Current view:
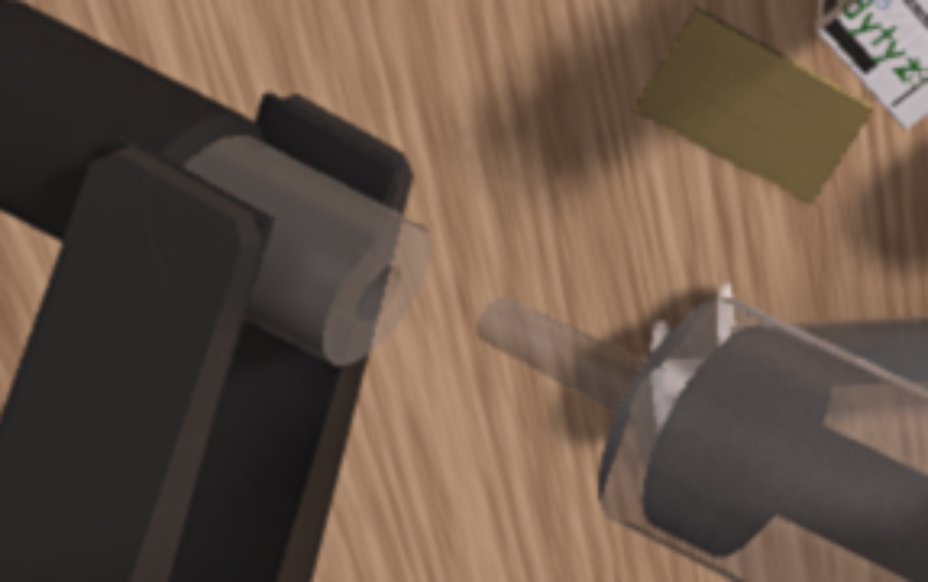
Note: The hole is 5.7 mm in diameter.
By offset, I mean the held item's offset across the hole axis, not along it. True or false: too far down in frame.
False

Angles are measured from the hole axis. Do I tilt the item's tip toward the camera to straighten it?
Yes.

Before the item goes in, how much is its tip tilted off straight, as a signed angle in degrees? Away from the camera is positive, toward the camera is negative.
+8°
